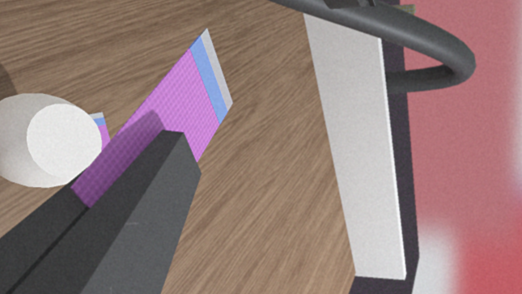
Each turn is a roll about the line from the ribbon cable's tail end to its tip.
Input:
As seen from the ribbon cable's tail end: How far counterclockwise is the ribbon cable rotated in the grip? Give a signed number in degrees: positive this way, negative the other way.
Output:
2.7

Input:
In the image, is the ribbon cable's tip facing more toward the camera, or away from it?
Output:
Away

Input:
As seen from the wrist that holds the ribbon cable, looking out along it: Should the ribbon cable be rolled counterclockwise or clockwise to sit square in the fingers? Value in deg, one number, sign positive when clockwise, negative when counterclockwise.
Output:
2.7

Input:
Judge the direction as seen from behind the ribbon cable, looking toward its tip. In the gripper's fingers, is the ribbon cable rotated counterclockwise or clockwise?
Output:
Counterclockwise

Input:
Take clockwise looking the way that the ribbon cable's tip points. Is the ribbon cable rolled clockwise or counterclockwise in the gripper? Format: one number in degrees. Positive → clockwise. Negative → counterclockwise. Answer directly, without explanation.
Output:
-2.7
